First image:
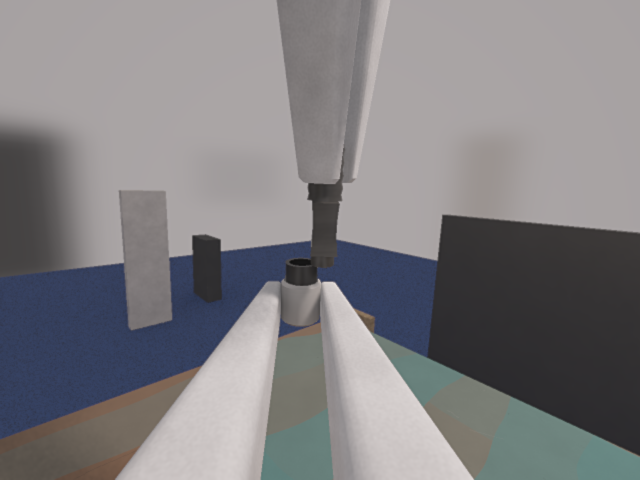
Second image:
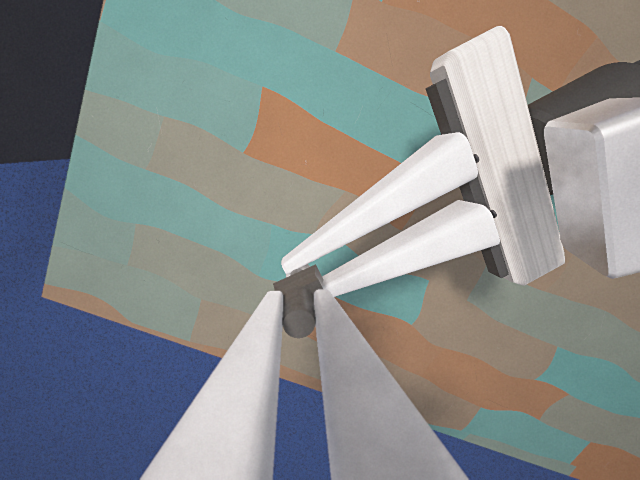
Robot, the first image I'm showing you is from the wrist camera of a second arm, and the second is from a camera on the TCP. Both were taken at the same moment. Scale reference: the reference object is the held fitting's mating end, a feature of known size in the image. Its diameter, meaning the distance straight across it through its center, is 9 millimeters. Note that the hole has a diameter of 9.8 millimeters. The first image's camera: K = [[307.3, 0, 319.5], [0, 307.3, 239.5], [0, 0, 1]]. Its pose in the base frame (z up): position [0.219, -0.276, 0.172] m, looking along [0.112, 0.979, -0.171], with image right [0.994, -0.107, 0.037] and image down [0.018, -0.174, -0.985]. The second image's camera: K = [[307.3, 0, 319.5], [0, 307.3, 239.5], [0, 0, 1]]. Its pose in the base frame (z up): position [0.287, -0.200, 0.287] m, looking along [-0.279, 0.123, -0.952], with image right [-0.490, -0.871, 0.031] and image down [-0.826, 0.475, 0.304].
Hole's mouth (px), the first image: (301, 262)
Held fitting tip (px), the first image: (322, 264)
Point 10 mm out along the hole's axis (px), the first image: (302, 237)
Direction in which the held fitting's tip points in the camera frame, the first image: [-0.04, 0.98, 0.22]
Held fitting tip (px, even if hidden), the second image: (298, 276)
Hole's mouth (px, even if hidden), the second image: (300, 291)
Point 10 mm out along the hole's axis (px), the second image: (300, 300)
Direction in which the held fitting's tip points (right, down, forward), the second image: [-0.08, -0.29, 0.96]
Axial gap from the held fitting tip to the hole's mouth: 0.2 mm
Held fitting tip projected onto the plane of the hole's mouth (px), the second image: (298, 276)
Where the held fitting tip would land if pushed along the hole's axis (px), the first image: (322, 264)
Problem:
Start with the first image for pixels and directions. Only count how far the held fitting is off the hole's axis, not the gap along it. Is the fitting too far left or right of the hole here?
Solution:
right
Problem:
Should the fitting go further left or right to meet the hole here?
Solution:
left
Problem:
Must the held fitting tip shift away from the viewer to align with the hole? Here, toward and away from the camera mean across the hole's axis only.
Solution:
Yes
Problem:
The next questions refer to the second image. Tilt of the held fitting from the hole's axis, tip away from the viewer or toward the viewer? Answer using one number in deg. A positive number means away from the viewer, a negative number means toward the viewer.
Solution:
0
